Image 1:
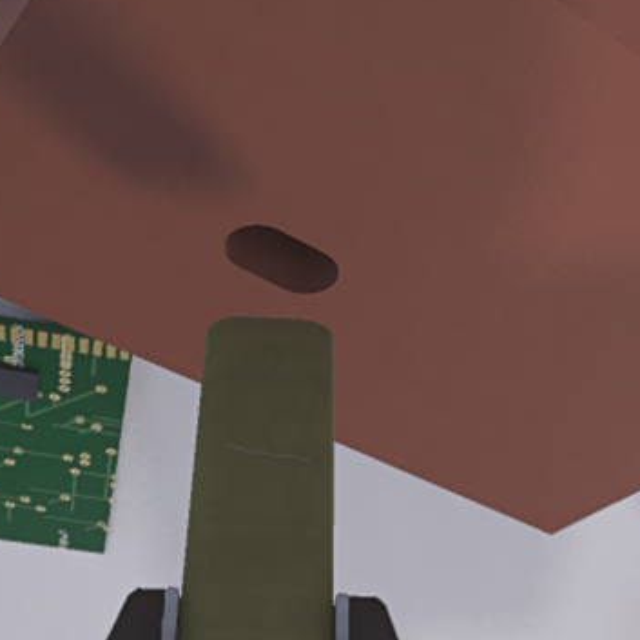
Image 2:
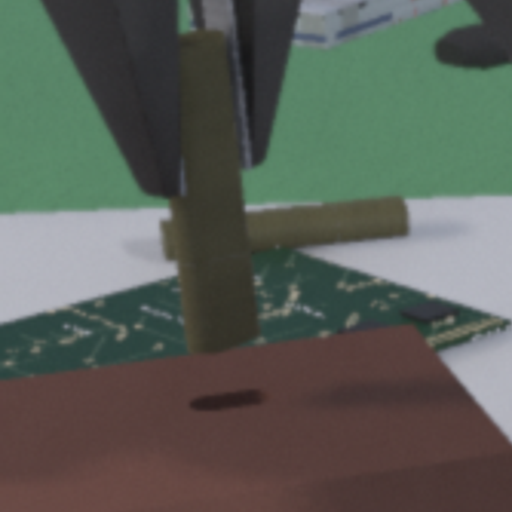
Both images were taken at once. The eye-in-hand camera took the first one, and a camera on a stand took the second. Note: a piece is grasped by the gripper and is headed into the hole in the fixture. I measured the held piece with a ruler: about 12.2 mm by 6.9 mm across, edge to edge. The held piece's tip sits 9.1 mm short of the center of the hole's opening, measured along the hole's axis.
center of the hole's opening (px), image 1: x=281, y=260
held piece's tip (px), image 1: x=270, y=339
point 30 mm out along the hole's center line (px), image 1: x=256, y=541
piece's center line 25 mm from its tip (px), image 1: x=257, y=598
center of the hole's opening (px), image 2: x=230, y=400
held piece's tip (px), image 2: x=224, y=341
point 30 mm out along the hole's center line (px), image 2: x=215, y=210
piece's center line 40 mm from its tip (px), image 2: x=192, y=85
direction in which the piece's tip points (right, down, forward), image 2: [0.04, 0.95, 0.31]
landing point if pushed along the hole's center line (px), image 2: x=228, y=398
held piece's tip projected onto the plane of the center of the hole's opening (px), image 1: x=277, y=265
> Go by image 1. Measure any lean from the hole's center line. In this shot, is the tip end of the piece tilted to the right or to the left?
It's tilted to the left.
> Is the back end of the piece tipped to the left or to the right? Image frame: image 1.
right
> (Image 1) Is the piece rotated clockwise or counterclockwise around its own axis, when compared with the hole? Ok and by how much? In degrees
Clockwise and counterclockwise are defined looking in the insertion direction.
counterclockwise, 32°
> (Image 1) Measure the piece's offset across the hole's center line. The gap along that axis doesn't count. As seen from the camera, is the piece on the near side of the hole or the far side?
far
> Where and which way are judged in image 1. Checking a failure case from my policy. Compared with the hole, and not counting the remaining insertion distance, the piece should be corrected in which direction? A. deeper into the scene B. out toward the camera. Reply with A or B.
B
